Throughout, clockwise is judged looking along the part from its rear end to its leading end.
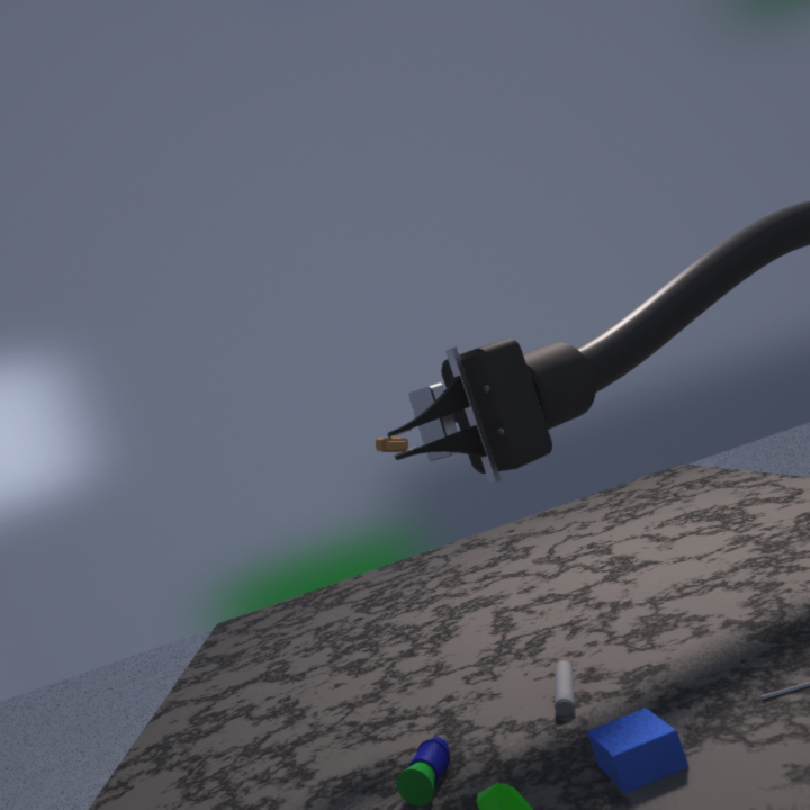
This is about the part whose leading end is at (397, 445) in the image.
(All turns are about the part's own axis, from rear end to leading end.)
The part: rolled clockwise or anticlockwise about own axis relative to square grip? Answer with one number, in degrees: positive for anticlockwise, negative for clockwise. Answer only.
18
